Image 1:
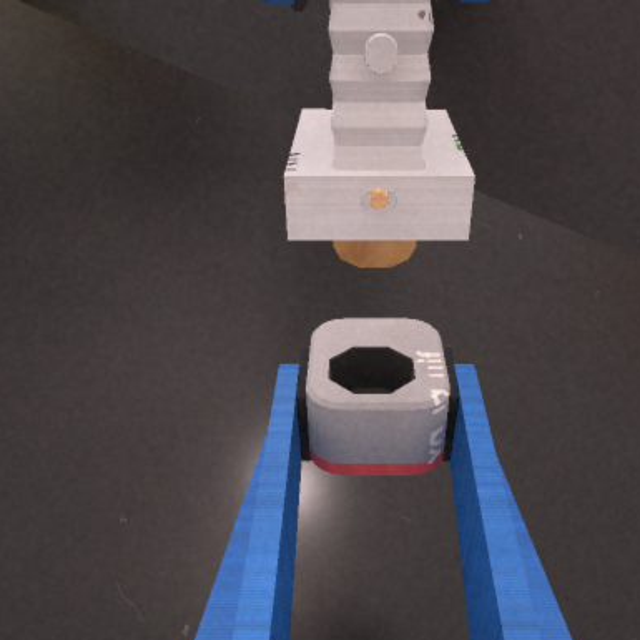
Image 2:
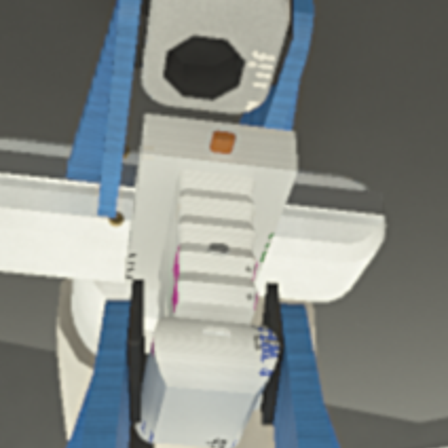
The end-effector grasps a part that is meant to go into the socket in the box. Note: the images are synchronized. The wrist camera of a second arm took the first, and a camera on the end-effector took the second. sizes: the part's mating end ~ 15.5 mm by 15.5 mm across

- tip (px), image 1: (374, 253)
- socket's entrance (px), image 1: (371, 368)
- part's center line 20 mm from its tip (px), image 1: (376, 146)
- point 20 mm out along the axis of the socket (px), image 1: (372, 284)
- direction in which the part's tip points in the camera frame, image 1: [0.00, 0.81, 0.59]
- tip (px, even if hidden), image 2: (203, 155)
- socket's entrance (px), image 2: (203, 69)
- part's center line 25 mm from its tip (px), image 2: (202, 247)
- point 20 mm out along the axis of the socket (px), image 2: (203, 132)
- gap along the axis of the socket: 26.6 mm
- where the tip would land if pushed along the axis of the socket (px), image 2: (204, 69)
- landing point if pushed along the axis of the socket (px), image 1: (372, 369)
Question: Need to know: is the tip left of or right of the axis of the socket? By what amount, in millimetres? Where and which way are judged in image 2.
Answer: 0.2 mm right
